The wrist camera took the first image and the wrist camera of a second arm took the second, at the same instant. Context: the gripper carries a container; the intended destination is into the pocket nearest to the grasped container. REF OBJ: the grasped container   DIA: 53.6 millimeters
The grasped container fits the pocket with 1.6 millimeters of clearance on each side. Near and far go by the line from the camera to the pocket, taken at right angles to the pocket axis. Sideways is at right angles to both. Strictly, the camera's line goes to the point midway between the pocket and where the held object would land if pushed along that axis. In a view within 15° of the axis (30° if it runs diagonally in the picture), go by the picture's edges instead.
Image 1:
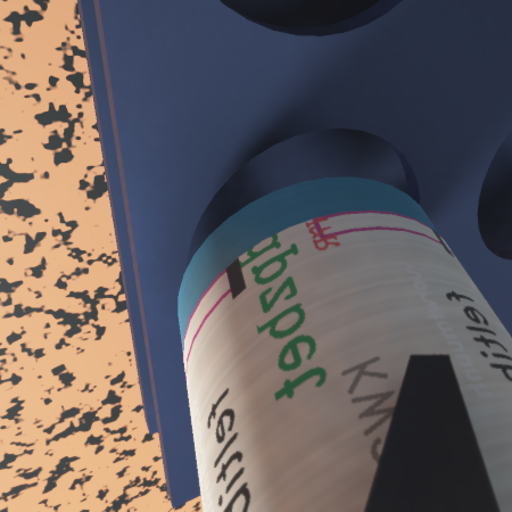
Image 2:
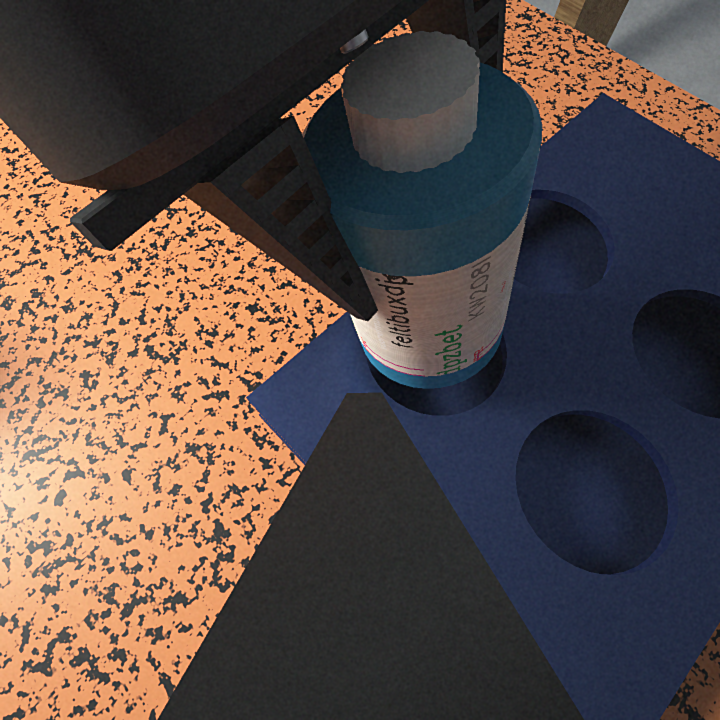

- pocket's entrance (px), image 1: (316, 243)
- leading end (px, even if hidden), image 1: (315, 279)
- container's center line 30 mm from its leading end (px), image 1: (362, 398)
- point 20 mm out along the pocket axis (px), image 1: (359, 295)
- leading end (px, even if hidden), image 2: (429, 325)
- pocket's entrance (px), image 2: (435, 347)
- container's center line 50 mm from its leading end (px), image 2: (422, 237)
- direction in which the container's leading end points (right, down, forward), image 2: [0.18, 0.44, 0.88]
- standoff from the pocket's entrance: 11.4 mm
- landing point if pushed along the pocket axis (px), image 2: (425, 338)
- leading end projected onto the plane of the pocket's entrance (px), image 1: (293, 250)
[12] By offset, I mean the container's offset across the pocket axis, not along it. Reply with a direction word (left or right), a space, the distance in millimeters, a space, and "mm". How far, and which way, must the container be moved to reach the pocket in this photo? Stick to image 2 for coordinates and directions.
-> right 5.1 mm
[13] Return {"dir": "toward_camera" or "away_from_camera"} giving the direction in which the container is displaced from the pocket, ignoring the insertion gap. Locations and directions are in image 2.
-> {"dir": "away_from_camera"}
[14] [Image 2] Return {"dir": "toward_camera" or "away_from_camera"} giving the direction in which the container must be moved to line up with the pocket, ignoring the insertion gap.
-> {"dir": "toward_camera"}
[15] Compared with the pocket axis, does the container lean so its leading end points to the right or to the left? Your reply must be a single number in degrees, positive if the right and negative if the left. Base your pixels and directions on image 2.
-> 11
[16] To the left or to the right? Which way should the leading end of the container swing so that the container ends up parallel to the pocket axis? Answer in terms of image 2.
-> left
